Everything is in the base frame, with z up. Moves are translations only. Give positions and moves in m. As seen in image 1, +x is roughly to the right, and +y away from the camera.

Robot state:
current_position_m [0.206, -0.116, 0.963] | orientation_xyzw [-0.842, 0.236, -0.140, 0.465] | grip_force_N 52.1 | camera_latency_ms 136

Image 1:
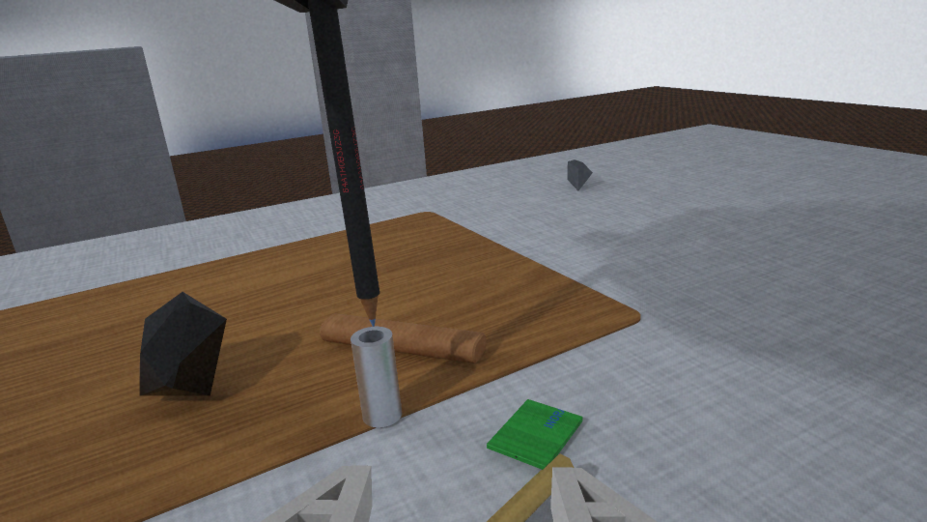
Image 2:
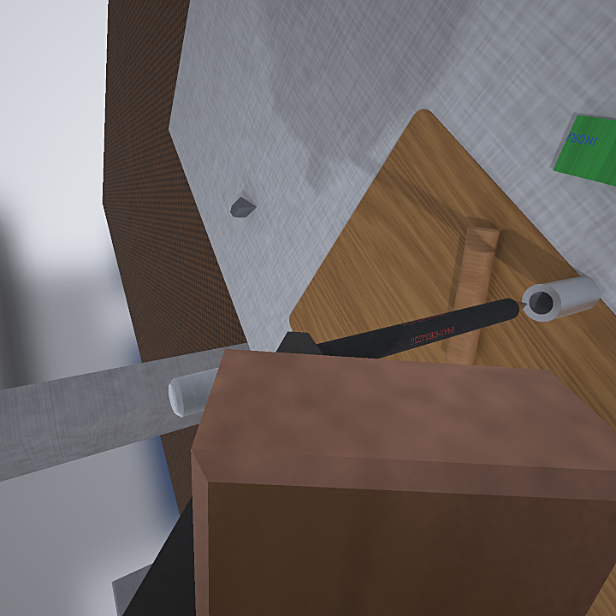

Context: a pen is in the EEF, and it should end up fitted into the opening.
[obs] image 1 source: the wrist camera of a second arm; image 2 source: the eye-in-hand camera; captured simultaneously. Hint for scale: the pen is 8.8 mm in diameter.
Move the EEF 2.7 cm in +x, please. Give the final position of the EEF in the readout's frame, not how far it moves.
[0.233, -0.116, 0.963]
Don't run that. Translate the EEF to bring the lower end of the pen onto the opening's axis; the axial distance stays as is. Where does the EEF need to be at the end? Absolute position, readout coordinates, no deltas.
[0.205, -0.121, 0.963]
